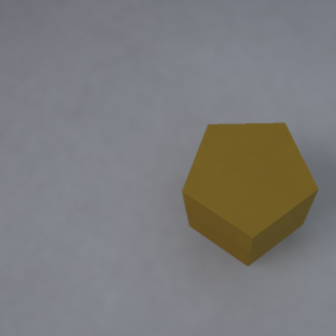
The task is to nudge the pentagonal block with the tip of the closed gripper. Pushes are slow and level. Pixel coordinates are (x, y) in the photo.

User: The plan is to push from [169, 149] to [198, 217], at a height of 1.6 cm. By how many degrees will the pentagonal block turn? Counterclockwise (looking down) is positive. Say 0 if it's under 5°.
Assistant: 19
